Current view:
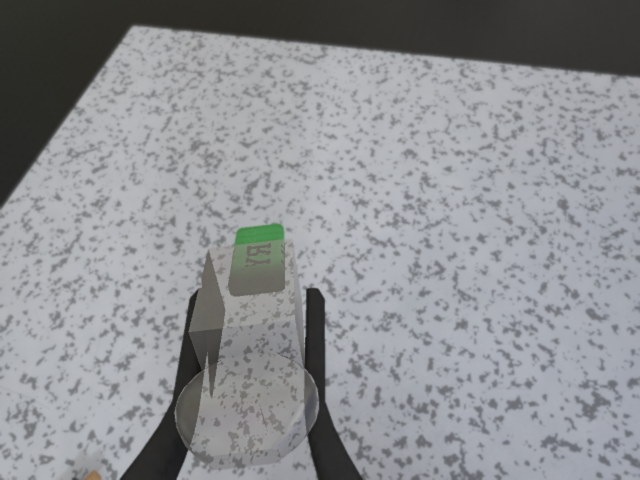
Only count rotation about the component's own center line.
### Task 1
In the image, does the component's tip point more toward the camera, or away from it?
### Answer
Away
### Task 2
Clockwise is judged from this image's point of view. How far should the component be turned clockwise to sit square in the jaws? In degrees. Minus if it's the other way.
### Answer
6
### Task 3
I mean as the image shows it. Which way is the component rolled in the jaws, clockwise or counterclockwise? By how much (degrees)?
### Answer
Counterclockwise, 6 degrees
